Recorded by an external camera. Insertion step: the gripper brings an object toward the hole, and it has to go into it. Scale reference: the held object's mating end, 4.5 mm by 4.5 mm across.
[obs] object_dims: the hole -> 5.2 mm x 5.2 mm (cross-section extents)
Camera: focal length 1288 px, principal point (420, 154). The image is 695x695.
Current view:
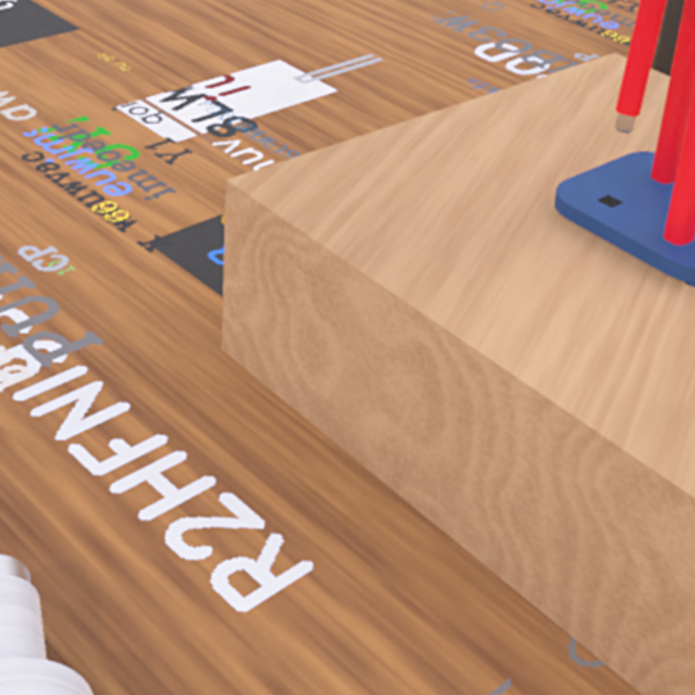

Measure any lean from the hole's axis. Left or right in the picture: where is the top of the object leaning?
Right

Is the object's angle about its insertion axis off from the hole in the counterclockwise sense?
Yes.

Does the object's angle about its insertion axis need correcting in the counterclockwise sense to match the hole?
No.

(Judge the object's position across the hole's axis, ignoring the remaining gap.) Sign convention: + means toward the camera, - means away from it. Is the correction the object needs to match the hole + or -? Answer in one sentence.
The correction is -.

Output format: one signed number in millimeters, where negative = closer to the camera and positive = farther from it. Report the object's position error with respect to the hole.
-1.6

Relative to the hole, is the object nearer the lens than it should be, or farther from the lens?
Nearer
